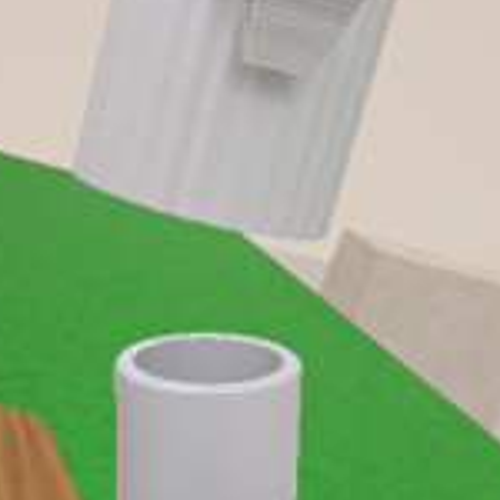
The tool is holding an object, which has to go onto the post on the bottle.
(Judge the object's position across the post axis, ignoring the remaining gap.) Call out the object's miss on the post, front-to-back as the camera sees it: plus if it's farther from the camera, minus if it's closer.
-8 mm

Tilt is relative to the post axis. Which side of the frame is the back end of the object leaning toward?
Right

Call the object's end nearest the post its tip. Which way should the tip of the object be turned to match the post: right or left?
Right

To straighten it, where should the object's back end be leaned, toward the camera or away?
It should be leaned toward the camera.

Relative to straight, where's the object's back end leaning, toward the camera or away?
It's leaning away from the camera.

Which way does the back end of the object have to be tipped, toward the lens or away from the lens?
Toward the lens

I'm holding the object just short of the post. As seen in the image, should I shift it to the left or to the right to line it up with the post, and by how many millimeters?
To the right, 1 mm

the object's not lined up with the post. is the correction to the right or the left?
to the right
